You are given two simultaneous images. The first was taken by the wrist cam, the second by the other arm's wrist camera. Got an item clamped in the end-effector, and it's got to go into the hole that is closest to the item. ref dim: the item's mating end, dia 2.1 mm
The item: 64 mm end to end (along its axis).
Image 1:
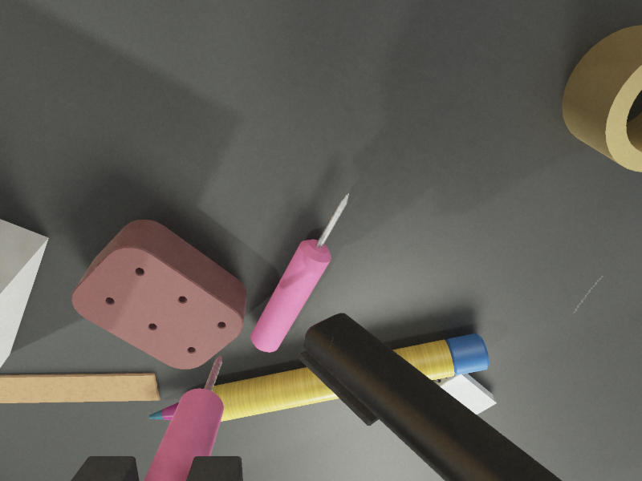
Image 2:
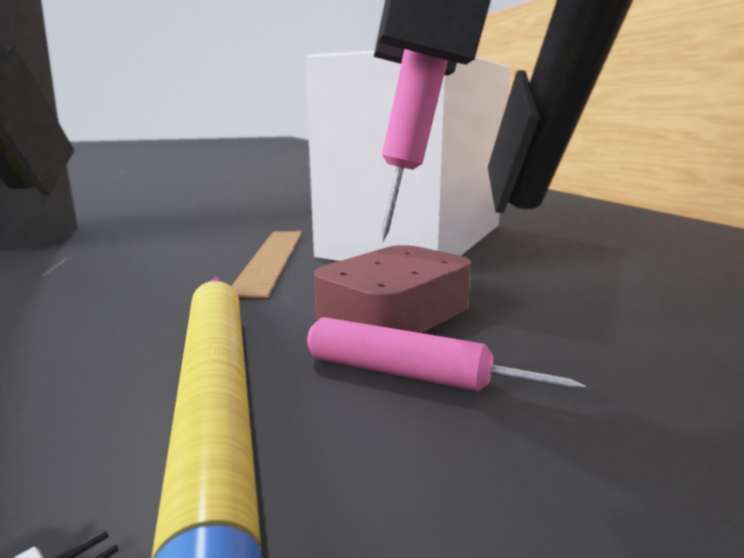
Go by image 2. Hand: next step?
Tilt the item's rear end 13° to the left and 5° toward the viewer, pivoting on its leading end. Shift the item 1 mm away from the viewer. Then guide it straight in.
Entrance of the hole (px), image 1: [221, 325]
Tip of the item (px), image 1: [220, 355]
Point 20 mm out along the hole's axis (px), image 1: [212, 376]
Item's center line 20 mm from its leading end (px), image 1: [203, 402]
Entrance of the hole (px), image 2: [382, 285]
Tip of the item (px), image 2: [382, 242]
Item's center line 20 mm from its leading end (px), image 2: [400, 165]
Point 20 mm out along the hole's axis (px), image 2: [382, 212]
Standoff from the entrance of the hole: 12 mm
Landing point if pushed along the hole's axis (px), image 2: [382, 286]
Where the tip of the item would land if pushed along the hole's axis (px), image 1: [226, 325]
